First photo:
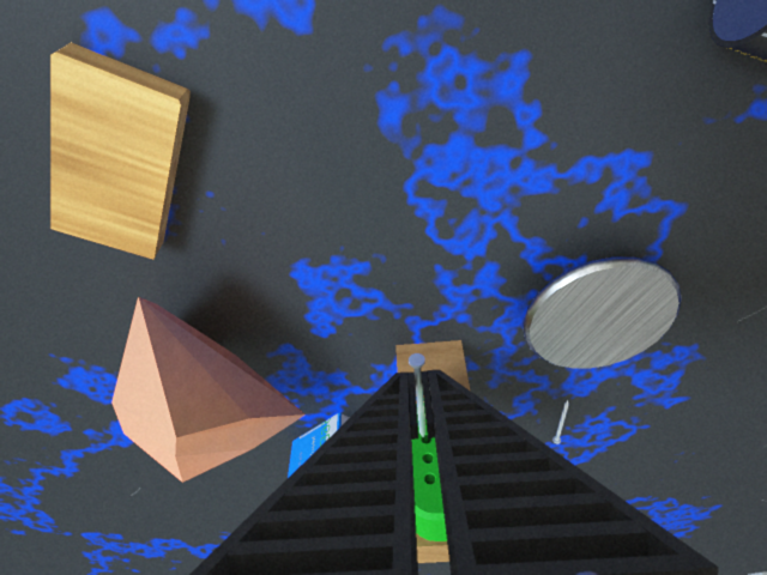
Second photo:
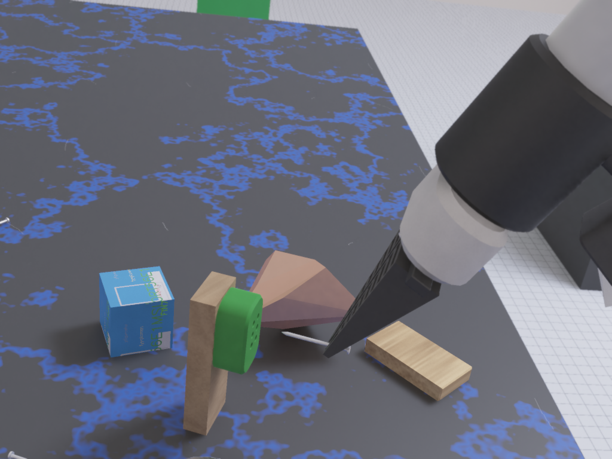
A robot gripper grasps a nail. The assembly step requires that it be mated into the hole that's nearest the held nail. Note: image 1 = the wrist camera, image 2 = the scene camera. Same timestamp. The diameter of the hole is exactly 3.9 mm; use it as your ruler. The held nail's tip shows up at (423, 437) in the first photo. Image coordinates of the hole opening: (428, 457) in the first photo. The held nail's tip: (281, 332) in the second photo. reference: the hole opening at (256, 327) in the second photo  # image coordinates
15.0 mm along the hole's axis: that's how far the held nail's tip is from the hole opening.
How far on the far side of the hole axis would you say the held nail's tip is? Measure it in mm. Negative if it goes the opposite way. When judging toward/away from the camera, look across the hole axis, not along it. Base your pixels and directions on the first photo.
-0.5

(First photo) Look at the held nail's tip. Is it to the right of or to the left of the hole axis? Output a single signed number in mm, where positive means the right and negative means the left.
-1.2

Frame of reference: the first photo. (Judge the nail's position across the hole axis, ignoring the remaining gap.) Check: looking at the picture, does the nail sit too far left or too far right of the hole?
Too far left

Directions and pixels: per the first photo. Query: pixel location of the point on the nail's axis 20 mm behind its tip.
(420, 403)

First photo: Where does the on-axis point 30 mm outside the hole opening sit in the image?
(424, 410)

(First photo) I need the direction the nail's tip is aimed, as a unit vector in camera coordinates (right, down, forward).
[0.10, 0.75, 0.66]

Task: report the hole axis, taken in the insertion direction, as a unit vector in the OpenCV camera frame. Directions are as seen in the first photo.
[0.10, 0.75, 0.66]

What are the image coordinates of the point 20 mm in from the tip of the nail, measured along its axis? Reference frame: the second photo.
(314, 340)

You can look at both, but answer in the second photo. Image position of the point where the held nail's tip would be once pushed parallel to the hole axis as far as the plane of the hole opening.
(257, 325)

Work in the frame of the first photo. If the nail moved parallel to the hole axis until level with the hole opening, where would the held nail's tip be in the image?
(425, 459)
